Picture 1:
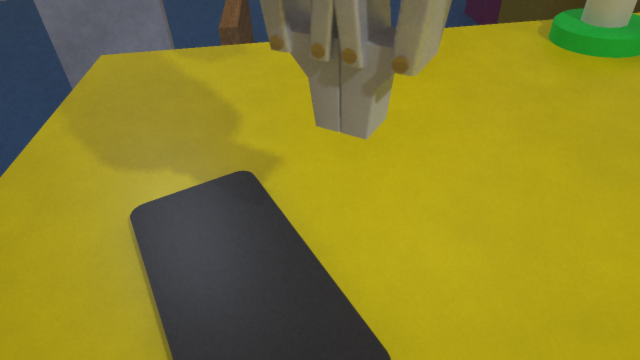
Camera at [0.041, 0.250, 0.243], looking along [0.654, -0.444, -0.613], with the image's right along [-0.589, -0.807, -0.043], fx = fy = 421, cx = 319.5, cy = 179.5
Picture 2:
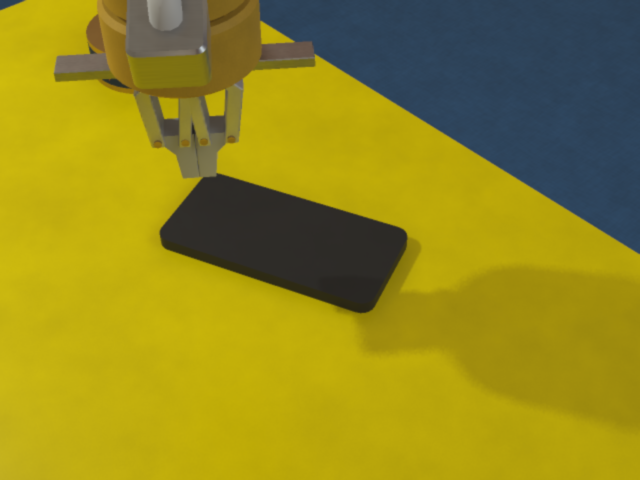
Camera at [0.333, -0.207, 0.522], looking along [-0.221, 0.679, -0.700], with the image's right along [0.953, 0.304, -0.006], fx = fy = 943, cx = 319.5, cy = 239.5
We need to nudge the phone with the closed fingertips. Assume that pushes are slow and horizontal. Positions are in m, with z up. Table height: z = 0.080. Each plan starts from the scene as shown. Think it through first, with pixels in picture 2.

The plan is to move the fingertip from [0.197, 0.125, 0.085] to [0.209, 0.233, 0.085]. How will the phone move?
Center of mass: [283, 238]
Path: [276, 342] to [347, 227]
Looking along the push, its line passes 0.035 m right of the center of mass.
Pushing on the right turns it counterclockwise.
Answer: It slides, and turns counterclockwise by about 40° (seen from above).

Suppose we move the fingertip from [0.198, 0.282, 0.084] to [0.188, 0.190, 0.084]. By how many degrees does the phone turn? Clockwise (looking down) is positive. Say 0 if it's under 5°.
Center of mass: [283, 238]
Path: [352, 178] to [296, 265]
Looking along the push, its line passes 0.018 m left of the center of mass.
Pushing on the left turns it clockwise.
Answer: 35

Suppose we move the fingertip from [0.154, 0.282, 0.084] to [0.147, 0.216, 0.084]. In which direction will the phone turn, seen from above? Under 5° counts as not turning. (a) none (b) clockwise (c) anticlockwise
Center of mass: [283, 238]
Path: [293, 167] to [250, 226]
Looking along the push, its line passes 0.025 m right of the center of mass.
Pushing on the right turns it counterclockwise.
Answer: c

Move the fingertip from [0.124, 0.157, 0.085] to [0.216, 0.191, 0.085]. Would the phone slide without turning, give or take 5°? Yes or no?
Center of mass: [283, 238]
Path: [184, 279] to [338, 273]
Looking along the push, its line passes 0.034 m right of the center of mass.
Pushing on the right turns it counterclockwise.
Answer: No

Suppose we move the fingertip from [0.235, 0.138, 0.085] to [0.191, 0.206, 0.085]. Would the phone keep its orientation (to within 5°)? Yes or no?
Center of mass: [283, 238]
Path: [343, 341] to [308, 248]
Looking along the push, its line passes 0.014 m right of the center of mass.
Pushing on the right turns it counterclockwise.
Answer: No

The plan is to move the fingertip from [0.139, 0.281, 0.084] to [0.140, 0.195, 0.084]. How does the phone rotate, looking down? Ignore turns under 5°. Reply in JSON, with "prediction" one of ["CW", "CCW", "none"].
Center of mass: [283, 238]
Path: [272, 164] to [229, 244]
Looking along the push, its line passes 0.032 m right of the center of mass.
Pushing on the right turns it counterclockwise.
Answer: {"prediction": "CCW"}
